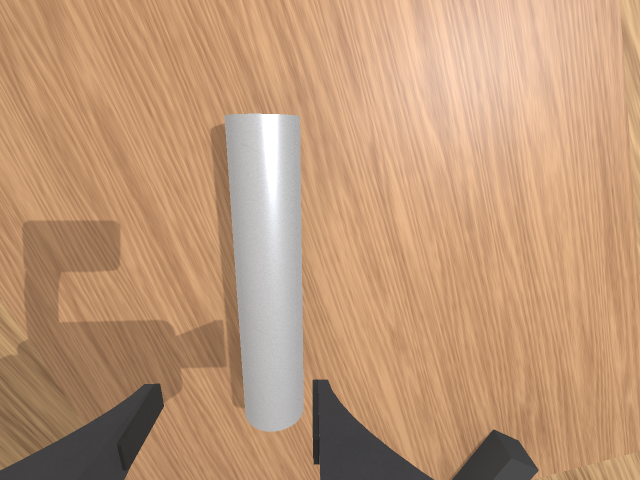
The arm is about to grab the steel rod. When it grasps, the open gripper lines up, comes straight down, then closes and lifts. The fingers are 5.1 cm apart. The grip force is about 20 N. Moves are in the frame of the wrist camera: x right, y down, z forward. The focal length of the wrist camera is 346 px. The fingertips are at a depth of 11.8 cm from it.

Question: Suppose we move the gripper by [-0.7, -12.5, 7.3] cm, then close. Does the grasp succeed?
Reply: No

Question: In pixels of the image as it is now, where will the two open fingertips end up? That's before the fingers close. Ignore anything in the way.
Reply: [210, 108] and [303, 106]
